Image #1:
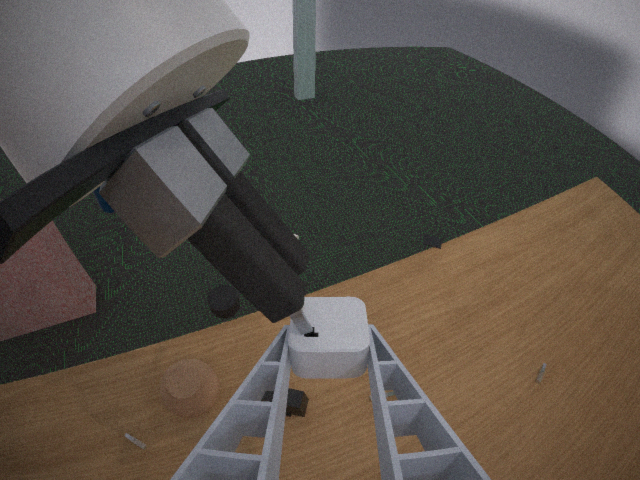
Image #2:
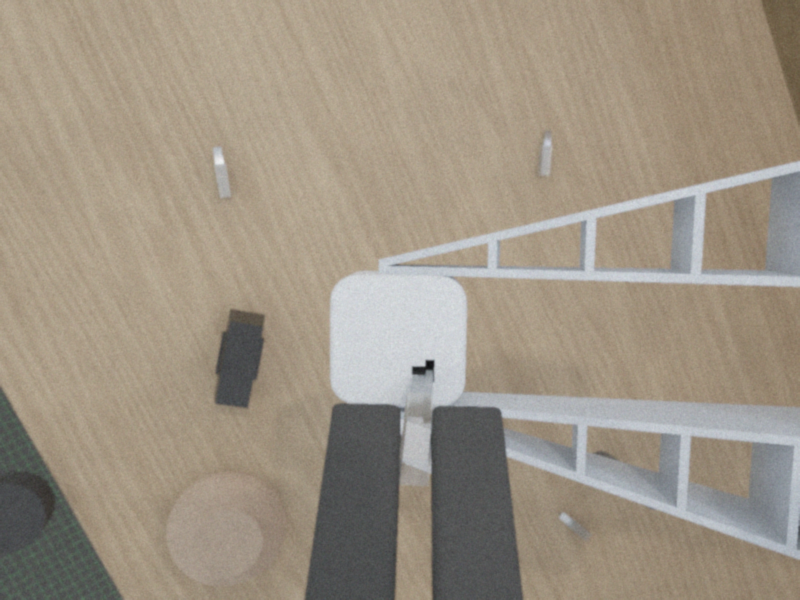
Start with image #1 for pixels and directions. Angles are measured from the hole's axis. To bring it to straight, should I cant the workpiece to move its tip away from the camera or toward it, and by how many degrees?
Tip away from the camera, 4°
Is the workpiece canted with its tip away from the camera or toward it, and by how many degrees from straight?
Tip toward the camera, 4°
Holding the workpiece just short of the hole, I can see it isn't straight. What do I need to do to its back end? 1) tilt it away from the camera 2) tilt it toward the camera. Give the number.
2
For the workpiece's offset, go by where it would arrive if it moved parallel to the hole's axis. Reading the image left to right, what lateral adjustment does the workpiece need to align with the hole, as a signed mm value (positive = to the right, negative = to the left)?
+1.5 mm
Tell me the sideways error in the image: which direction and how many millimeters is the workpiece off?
Left, 1.5 mm
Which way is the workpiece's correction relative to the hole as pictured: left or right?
Right
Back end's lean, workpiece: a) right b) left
b
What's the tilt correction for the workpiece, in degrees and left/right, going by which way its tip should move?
22° left
